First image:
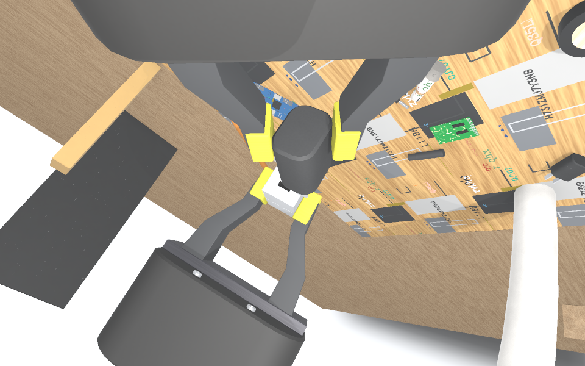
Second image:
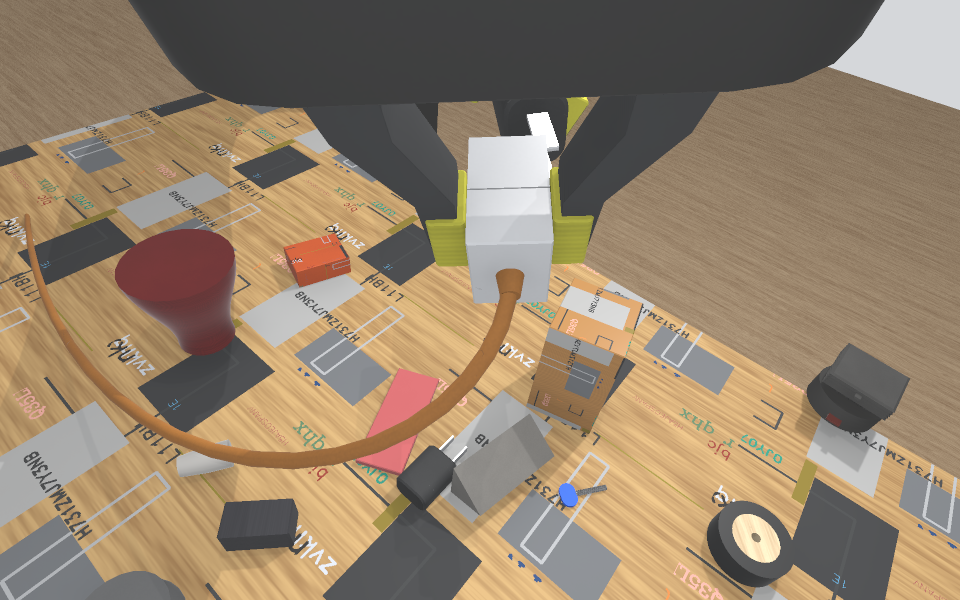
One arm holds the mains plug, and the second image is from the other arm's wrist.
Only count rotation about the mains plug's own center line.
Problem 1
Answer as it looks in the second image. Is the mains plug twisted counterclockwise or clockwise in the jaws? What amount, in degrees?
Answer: counterclockwise, 30°
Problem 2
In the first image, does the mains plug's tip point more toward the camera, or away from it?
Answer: away
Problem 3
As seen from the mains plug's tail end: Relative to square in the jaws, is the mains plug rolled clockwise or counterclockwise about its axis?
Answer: clockwise
